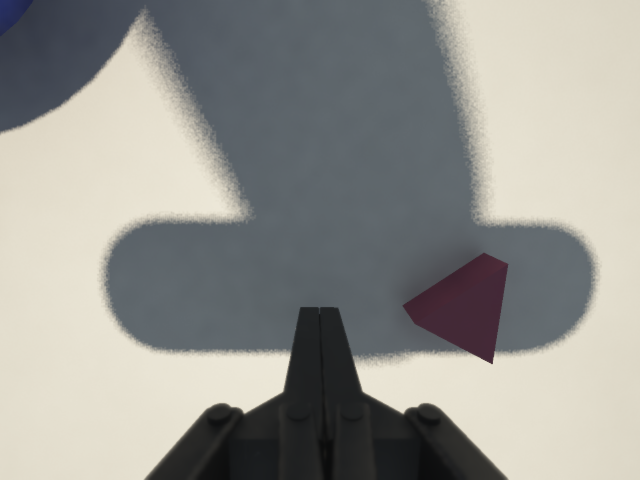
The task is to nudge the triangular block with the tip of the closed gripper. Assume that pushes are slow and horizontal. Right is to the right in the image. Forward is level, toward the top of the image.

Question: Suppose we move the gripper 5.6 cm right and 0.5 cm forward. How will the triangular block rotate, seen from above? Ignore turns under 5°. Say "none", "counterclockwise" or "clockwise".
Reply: none
